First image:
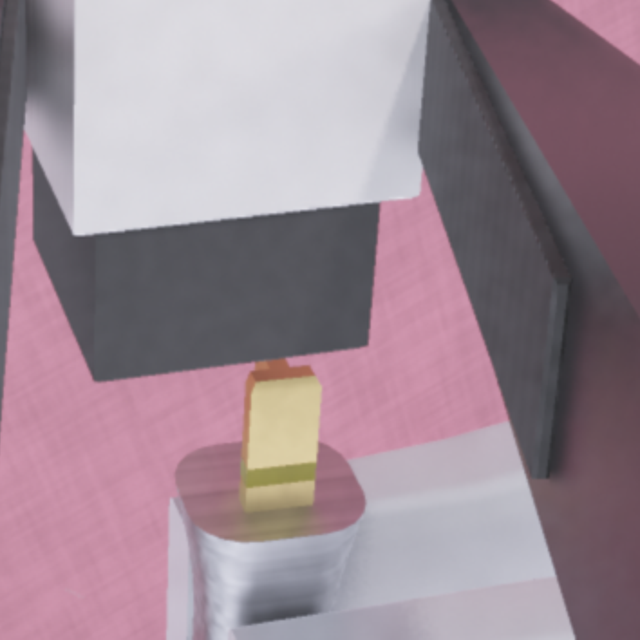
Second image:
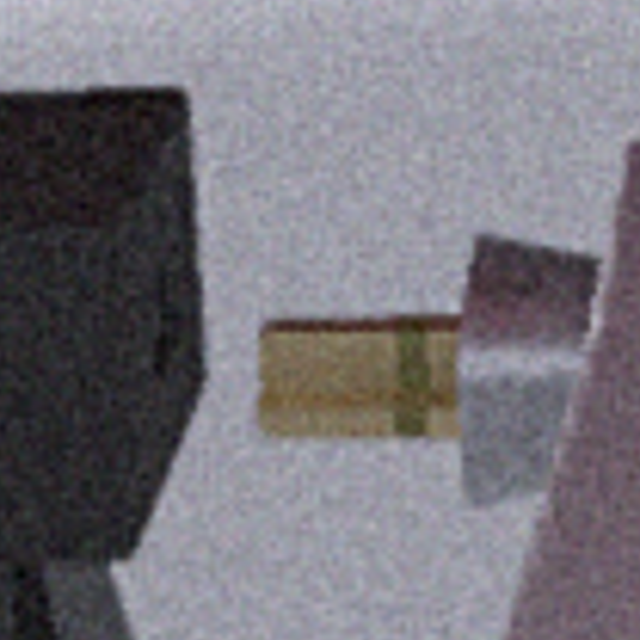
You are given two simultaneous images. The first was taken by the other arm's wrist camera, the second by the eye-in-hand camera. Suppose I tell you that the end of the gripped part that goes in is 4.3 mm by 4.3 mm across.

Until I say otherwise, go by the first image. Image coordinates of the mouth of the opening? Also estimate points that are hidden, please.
(192, 296)
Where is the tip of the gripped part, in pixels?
(277, 362)
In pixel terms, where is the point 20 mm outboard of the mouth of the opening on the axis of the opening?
(182, 569)
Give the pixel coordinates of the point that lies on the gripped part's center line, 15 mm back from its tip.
(265, 561)
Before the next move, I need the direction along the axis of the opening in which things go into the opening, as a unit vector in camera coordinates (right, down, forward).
[0.02, -0.90, -0.44]
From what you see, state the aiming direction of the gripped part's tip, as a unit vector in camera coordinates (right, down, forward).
[0.02, -0.90, -0.44]
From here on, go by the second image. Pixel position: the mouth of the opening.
(166, 312)
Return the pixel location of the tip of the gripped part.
(262, 368)
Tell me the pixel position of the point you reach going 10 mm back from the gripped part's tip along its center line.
(490, 367)
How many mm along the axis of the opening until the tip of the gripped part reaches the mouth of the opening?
5 mm
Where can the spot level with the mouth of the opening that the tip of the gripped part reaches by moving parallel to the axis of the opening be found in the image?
(138, 369)
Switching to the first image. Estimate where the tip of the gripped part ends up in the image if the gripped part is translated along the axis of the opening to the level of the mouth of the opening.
(281, 284)
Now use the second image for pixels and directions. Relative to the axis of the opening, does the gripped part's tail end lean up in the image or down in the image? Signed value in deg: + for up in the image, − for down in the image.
0.0
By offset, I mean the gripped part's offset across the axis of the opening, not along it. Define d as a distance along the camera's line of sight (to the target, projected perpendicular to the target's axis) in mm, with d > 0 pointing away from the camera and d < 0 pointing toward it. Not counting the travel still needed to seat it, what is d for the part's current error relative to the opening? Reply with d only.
-5
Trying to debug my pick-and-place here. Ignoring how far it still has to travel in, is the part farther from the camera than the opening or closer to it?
Closer
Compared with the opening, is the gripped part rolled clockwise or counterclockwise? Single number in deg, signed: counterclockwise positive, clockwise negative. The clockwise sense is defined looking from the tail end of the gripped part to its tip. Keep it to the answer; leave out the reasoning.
2.3
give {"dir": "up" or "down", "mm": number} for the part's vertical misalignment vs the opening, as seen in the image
{"dir": "down", "mm": 2}
